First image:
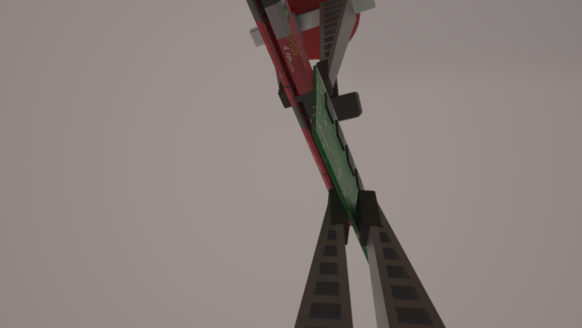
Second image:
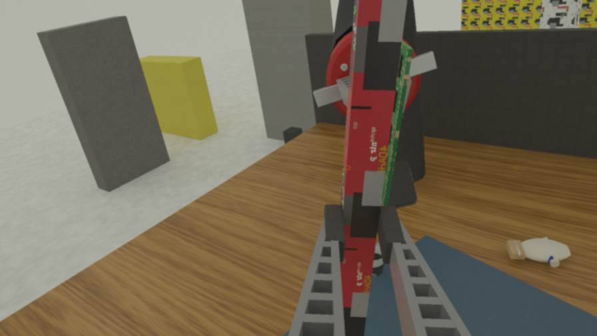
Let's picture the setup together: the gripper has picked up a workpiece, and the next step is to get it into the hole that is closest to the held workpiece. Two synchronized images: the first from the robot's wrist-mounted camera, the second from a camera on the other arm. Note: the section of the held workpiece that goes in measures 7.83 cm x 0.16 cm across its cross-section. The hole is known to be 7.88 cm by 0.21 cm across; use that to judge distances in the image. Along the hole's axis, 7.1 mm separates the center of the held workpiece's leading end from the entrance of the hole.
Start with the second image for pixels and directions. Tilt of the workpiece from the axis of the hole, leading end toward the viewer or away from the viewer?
Toward
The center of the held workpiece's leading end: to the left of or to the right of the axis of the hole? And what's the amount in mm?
8.6 mm right
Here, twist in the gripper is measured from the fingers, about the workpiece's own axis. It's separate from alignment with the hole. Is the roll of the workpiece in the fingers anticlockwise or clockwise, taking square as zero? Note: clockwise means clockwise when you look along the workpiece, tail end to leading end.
Anticlockwise
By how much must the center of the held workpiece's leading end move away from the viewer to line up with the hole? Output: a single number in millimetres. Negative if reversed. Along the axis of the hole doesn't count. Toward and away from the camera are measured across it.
-22.1
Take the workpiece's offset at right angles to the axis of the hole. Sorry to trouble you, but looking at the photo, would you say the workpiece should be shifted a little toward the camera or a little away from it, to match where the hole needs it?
toward
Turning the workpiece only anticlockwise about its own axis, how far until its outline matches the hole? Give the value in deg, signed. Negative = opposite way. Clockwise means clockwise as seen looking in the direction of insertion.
-3
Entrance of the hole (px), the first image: [324, 161]
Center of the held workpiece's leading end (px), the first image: [343, 137]
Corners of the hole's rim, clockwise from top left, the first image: [298, 105], [302, 104], [344, 207], [341, 208]
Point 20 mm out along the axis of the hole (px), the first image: [323, 187]
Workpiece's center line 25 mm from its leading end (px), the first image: [346, 164]
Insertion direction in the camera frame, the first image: [0.06, -0.65, 0.75]
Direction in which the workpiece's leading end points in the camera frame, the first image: [0.05, -0.53, 0.85]
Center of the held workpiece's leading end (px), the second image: [394, 150]
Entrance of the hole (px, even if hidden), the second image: [360, 114]
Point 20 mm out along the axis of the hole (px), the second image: [356, 95]
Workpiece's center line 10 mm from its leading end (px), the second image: [391, 142]
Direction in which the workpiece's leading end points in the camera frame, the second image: [-0.11, 0.37, -0.92]
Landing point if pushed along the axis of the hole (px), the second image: [397, 159]
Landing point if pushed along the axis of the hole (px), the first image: [342, 128]
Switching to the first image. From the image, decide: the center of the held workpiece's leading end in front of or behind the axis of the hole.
In front
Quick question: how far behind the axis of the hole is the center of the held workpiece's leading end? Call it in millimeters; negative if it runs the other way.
-21.5
